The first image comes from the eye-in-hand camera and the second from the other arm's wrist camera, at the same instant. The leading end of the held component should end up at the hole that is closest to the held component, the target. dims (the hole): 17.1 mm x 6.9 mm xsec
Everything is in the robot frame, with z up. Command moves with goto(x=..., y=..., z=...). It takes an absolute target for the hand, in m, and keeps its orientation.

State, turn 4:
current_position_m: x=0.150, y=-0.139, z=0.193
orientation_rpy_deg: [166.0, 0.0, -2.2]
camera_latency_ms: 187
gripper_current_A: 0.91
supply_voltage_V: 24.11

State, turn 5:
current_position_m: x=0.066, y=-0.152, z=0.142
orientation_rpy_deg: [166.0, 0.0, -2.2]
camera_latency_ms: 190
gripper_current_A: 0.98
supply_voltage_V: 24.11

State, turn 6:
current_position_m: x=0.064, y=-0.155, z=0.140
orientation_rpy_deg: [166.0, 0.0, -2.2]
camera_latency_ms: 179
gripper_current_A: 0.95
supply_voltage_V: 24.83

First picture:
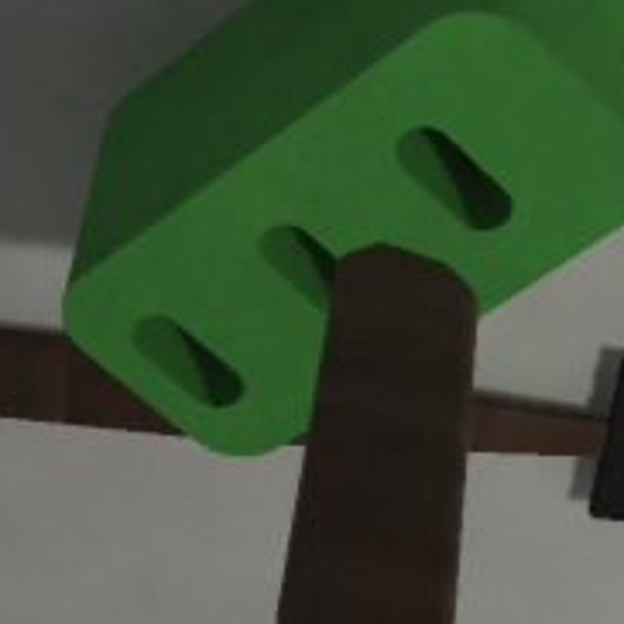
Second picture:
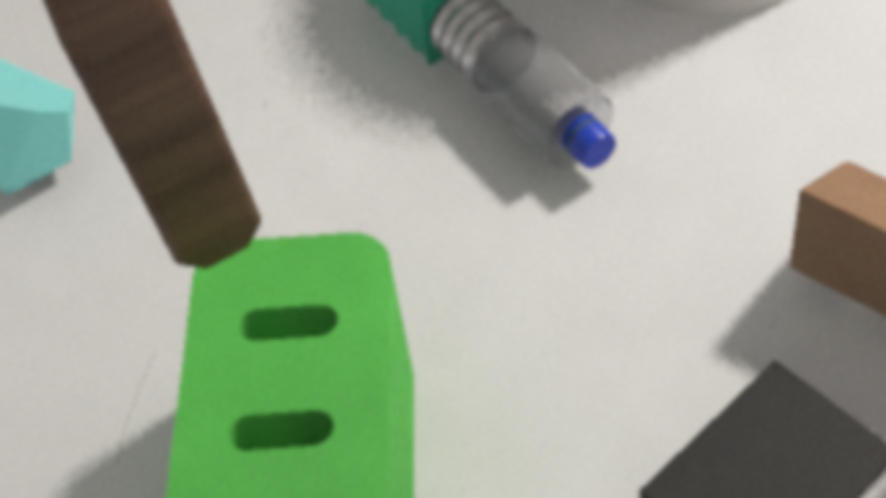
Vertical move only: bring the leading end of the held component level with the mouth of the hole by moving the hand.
goto(x=0.064, y=-0.155, z=0.119)
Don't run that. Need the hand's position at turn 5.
x=0.066, y=-0.152, z=0.142
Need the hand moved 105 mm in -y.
goto(x=0.064, y=-0.260, z=0.140)
